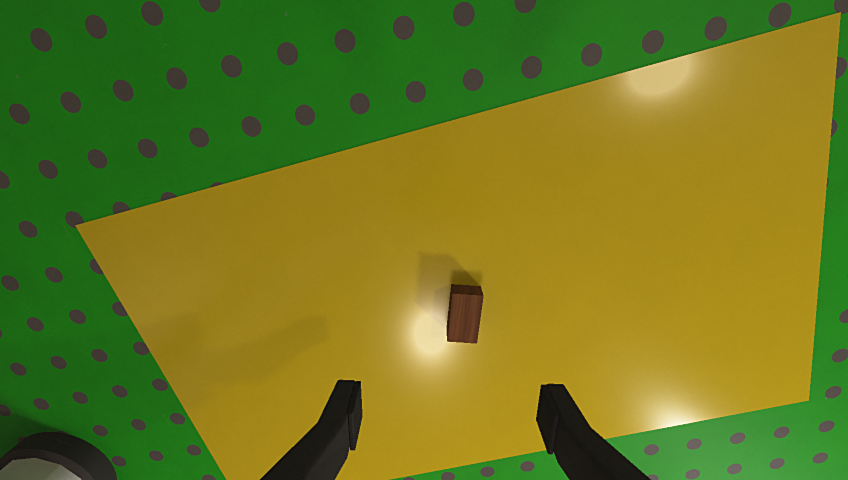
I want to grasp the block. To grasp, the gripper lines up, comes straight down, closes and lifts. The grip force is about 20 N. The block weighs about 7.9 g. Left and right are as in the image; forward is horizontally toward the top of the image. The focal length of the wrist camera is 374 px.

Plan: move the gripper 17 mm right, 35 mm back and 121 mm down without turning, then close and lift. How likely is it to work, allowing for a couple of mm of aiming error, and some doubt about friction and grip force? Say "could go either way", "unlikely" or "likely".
could go either way

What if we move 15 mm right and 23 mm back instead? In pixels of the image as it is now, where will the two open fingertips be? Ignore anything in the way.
(403, 445) and (571, 448)

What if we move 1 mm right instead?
(365, 398) and (541, 401)

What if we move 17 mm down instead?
(368, 369) and (526, 372)

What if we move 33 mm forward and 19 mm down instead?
(365, 296) and (533, 299)

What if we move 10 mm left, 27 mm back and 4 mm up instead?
(338, 460) and (508, 463)

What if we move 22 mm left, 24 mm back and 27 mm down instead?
(326, 397) and (469, 400)

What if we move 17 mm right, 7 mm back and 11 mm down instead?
(409, 391) and (570, 395)
